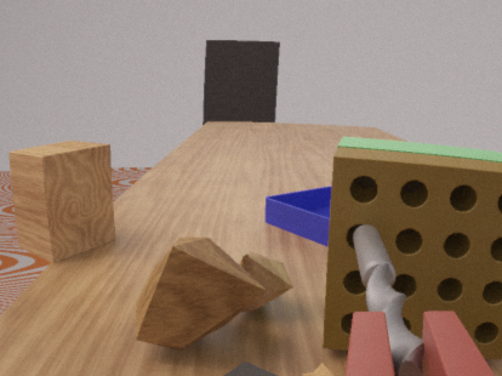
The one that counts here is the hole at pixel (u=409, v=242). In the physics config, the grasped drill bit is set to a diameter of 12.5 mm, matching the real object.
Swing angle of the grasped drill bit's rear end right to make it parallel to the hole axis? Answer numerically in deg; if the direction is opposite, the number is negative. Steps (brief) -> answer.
Leading end at (366, 236)
50 mm back along its center line: (376, 270)
If it were straight, that would be at (363, 278)
The difference has a component of 13.8 px right
At about 2.67 px/mm, that's 13.8 / 2.67 = 5.2 mm
Its rear end leans asin(5.2 / 50) = 6° that way, so its leading end points left
So: -6

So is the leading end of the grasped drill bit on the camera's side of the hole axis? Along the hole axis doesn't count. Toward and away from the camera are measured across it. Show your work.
Leading end at (366, 236), hole at (409, 242)
Gap along the axis ≈ 2.1 mm
Pushed straight in, it lands at (366, 235)
Its miss has a component of 10.0 px towards the camera
Scale that way ≈ 1.98 px/mm
Offset = 10.0 / 1.98 = 5.1 mm
So: Yes

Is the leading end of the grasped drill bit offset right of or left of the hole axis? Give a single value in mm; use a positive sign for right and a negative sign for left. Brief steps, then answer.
Leading end at (366, 236), hole at (409, 242)
Gap along the axis ≈ 2.1 mm
Pushed straight in, it lands at (366, 235)
Its miss has a component of 42.3 px left
Scale that way ≈ 2.08 px/mm
Offset = 42.3 / 2.08 = 20.3 mm
So: -20.3

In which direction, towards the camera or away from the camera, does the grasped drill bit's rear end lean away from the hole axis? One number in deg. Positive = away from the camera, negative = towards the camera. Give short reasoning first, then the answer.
If it were straight, the grasped drill bit would be seen about 18° from end-on
It's seen about 15° from end-on
Its rear end leans 18 - 15 = 3° towards the camera, so its leading end points away from the camera
So: -3
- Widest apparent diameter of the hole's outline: 27 px
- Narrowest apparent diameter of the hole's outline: 26 px
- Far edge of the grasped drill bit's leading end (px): (367, 246)
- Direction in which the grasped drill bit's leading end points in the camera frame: [-0.07, -0.26, 0.96]
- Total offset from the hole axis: 20.9 mm
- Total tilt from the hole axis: 7°
